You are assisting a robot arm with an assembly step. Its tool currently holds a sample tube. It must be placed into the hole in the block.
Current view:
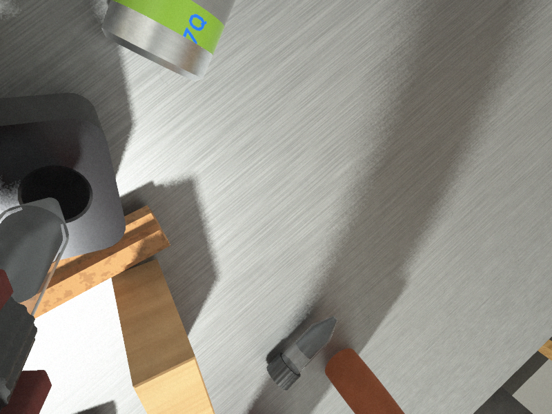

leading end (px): [51, 203]
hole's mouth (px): [56, 195]
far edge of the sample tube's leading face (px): [51, 209]
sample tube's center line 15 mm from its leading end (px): [32, 233]
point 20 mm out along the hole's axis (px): [56, 227]
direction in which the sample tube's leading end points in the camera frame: [-0.20, -0.51, 0.84]
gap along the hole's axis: 6 mm
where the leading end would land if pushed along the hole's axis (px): [51, 195]
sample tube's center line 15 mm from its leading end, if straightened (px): [50, 228]
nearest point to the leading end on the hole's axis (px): [56, 204]

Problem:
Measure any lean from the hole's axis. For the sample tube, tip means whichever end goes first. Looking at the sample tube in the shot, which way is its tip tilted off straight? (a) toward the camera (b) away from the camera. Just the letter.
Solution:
a

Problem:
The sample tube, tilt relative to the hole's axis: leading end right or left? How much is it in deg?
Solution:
15 degrees right

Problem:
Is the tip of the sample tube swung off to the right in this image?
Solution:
Yes.
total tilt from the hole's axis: 16 degrees
